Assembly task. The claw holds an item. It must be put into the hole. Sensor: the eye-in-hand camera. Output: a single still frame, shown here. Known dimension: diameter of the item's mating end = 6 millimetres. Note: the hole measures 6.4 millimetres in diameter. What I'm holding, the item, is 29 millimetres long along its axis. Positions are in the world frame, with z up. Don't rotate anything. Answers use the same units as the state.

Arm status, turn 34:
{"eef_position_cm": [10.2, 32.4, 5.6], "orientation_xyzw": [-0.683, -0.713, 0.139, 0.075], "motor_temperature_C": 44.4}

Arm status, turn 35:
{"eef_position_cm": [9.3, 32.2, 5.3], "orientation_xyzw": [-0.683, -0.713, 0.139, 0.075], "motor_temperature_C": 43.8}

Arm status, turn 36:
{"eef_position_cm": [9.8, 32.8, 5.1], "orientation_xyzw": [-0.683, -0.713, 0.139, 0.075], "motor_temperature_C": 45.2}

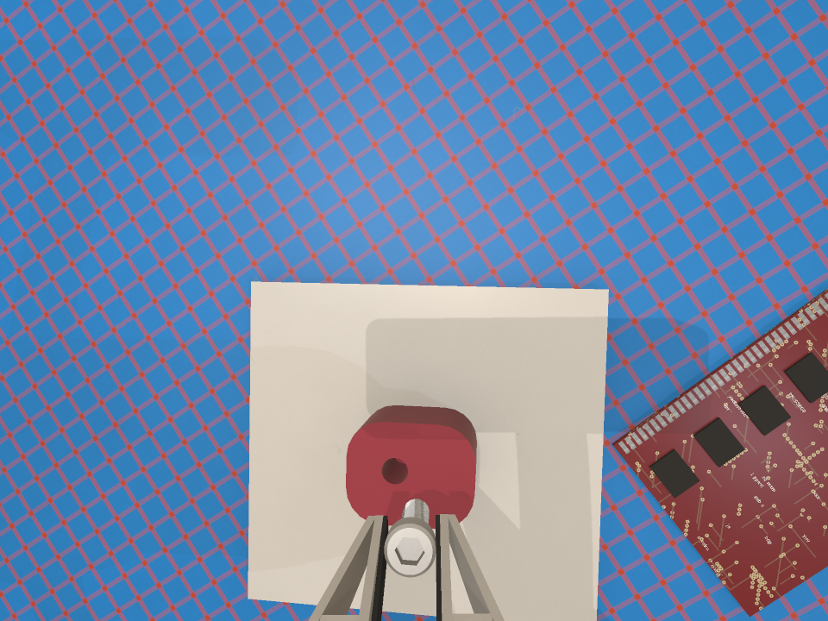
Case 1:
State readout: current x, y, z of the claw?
[9.8, 32.8, 5.1]
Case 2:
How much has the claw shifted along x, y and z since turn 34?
[-0.4, 0.4, -0.5]
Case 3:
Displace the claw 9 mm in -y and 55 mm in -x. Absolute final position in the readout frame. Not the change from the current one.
[4.3, 31.9, 5.1]
